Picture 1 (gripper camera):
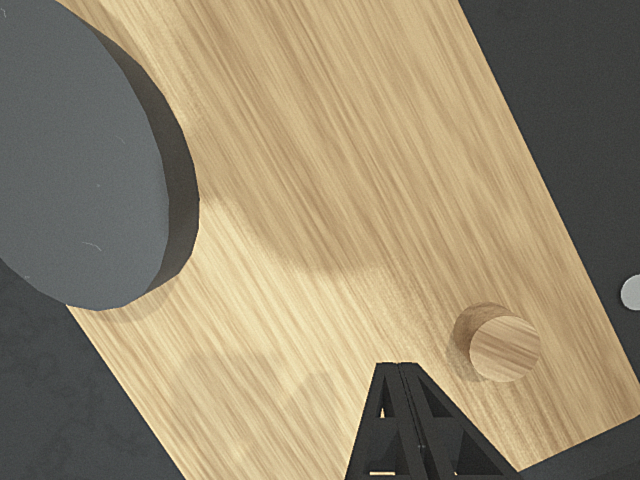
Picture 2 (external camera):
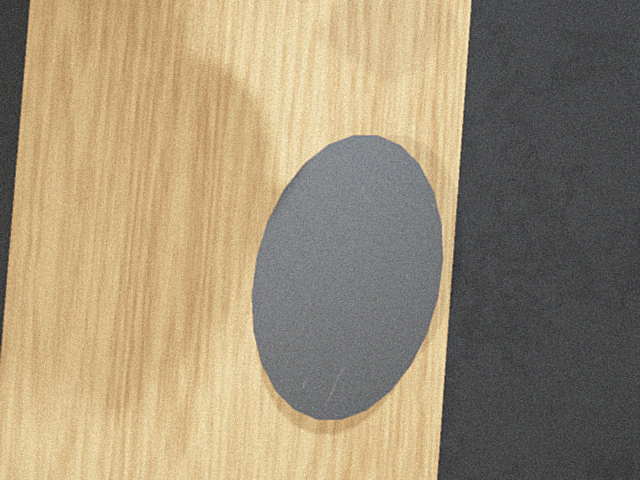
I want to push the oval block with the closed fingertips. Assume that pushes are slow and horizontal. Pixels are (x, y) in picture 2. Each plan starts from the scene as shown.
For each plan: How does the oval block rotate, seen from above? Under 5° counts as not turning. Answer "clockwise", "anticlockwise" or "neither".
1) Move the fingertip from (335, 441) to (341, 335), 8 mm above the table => neither
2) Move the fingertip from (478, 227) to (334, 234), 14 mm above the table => anticlockwise
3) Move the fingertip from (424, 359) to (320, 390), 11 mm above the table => clockwise
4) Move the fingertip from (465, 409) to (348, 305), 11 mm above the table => clockwise
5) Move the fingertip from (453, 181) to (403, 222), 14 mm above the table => neither
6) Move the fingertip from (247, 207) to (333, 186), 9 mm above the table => clockwise
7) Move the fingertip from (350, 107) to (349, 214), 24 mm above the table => neither
